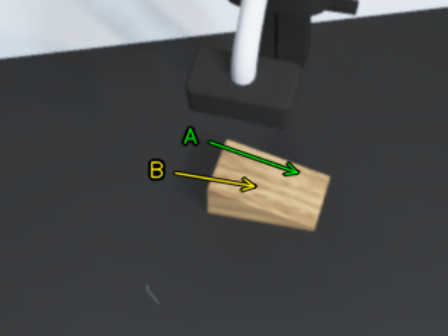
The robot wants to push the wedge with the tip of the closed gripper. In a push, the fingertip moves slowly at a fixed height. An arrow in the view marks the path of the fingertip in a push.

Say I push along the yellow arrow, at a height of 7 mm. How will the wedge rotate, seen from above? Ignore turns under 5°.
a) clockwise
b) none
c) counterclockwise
b
